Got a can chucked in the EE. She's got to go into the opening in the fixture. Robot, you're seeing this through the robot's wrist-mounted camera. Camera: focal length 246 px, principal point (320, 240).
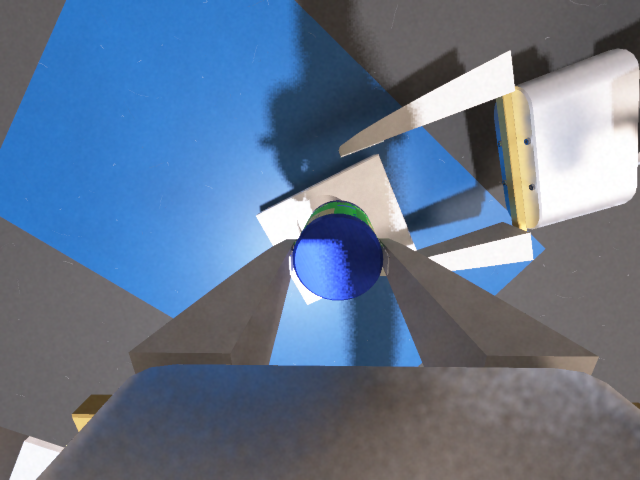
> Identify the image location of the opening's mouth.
(324, 222)
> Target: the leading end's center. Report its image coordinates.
(338, 232)
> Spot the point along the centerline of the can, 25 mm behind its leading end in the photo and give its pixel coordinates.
(337, 242)
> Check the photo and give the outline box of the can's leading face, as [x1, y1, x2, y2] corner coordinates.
[308, 202, 369, 260]
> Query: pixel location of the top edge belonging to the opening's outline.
(325, 194)
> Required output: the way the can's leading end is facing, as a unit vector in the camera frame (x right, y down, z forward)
[0.08, -0.32, 0.94]
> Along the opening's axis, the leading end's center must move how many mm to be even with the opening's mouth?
Can't tell exactly from nearly end-on: about 29 to 56 mm. A look from the side would settle it.
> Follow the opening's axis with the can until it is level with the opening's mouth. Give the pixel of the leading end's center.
(333, 221)
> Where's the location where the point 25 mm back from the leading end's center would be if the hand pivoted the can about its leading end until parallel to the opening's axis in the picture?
(341, 240)
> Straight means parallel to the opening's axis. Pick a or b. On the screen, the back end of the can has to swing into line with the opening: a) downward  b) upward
b
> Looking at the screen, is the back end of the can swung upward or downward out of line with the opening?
downward
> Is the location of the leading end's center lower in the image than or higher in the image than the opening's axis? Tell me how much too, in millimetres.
1.3 mm higher
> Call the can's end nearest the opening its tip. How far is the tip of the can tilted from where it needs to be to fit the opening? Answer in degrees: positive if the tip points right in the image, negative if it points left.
+7°
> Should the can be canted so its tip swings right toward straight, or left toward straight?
Left
